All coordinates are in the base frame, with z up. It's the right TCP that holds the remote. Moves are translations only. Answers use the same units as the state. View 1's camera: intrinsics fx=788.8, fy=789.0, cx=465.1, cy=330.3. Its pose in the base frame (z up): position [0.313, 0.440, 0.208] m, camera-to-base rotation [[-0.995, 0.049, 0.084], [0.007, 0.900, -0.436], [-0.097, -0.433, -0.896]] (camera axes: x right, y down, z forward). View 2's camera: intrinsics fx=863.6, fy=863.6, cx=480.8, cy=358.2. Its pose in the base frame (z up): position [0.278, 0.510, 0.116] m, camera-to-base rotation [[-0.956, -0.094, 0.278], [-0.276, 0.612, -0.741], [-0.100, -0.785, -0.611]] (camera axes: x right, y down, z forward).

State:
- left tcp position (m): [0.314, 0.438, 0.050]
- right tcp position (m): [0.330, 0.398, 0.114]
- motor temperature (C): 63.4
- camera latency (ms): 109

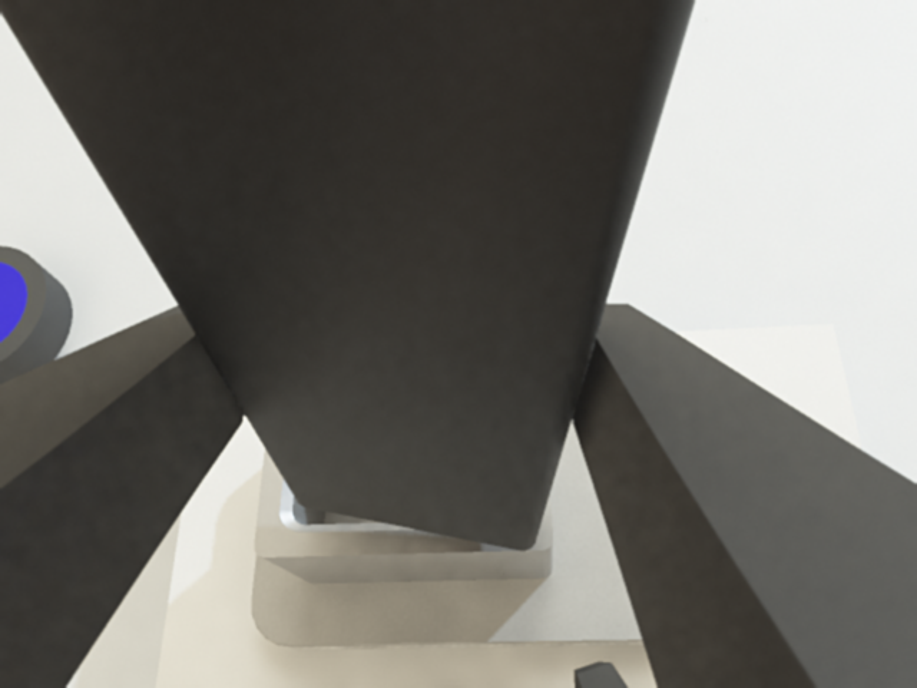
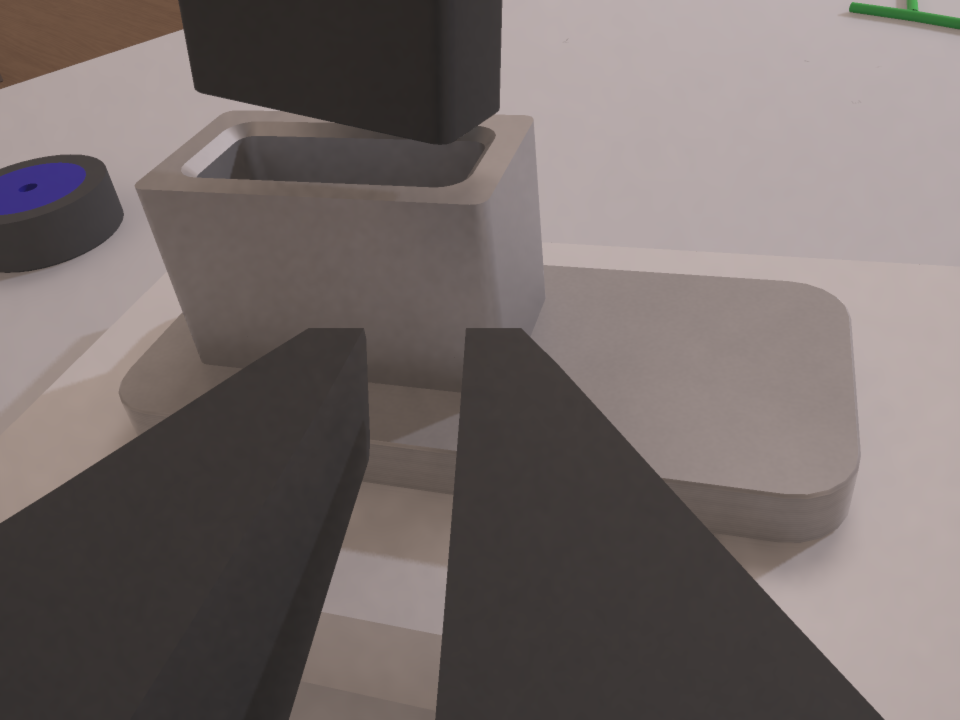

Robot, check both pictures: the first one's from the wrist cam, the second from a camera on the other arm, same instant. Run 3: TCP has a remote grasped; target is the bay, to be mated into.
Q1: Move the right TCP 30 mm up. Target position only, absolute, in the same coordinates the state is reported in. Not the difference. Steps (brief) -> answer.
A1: Now at [0.330, 0.398, 0.114]
Move by [0.000, 0.000, 0.030]
x: 0.330 + 0.000 = 0.330
y: 0.398 + 0.000 = 0.398
z: 0.114 + 0.030 = 0.144
=> [0.330, 0.398, 0.144]

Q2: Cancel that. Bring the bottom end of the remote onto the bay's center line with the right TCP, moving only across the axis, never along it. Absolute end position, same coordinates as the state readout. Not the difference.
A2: [0.335, 0.393, 0.114]
